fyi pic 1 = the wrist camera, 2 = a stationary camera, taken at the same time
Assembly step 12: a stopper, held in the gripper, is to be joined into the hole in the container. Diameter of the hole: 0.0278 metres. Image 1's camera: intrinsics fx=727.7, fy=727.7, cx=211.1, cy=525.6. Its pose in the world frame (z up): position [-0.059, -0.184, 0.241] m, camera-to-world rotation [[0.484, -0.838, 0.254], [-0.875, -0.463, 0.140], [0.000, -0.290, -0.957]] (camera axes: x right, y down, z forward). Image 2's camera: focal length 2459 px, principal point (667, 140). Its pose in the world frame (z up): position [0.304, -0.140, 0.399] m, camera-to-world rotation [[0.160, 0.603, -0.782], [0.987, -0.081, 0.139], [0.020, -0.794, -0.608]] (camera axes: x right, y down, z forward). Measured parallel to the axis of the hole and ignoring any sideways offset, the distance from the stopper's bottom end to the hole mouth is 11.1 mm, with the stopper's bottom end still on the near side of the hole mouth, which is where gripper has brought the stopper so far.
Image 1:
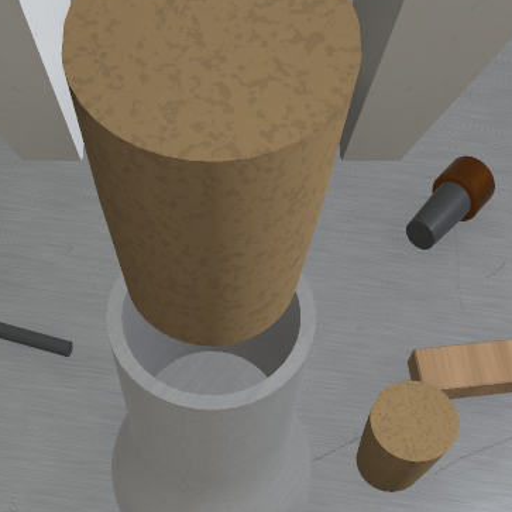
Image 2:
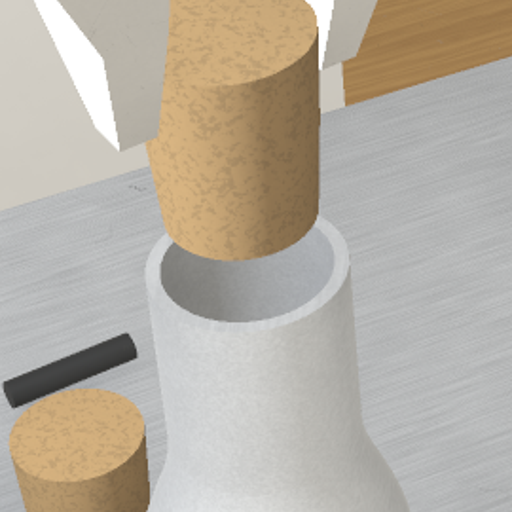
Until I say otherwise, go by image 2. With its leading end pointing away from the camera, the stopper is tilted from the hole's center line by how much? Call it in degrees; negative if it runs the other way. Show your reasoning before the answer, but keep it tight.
If it were straight, the stopper would be seen about 51° from end-on
It's seen about 51° from end-on
Its top leans 51 - 51 = 0°
So: 0
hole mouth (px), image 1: (211, 314)
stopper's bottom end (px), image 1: (211, 269)
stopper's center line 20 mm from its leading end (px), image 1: (211, 159)
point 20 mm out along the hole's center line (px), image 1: (211, 225)
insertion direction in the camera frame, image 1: [0.00, 0.29, 0.96]
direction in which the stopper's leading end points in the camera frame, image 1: [0.00, 0.29, 0.96]
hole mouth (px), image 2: (247, 264)
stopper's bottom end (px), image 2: (241, 211)
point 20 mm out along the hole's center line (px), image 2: (236, 166)
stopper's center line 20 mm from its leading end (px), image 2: (230, 109)
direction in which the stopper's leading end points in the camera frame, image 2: [-0.02, 0.79, 0.61]
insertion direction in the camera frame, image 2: [-0.02, 0.79, 0.61]
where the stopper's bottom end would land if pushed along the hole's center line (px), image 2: (247, 264)
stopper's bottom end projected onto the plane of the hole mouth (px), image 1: (211, 314)
